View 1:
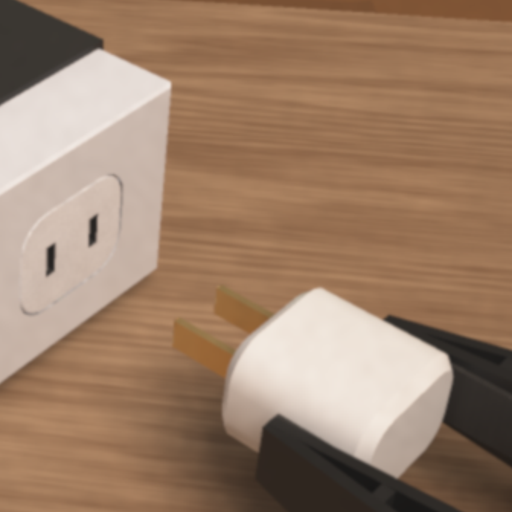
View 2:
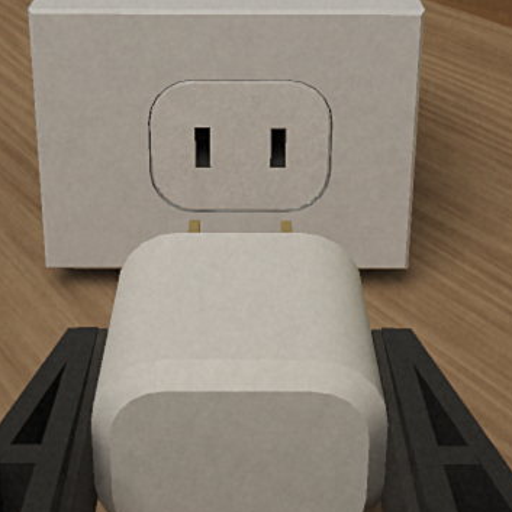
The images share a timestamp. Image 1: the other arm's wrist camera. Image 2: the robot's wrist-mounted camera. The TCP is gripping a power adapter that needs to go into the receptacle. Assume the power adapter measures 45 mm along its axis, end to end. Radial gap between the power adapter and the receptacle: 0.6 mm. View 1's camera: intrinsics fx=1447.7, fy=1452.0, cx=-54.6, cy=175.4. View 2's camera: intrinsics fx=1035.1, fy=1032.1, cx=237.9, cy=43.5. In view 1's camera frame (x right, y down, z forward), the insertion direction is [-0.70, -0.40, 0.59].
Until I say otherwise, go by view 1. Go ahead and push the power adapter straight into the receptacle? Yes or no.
Yes. It's lined up and straight, so push it straight in.
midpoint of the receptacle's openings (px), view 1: [72, 245]
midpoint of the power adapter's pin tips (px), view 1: [195, 314]
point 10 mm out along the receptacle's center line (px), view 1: [110, 267]
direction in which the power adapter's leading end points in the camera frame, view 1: [-0.70, -0.41, 0.59]
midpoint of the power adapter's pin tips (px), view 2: [240, 238]
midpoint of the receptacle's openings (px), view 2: [240, 147]
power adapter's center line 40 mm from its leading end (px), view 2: [239, 435]
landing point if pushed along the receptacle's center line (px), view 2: [240, 145]
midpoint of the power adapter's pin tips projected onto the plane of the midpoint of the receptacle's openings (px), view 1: [72, 243]
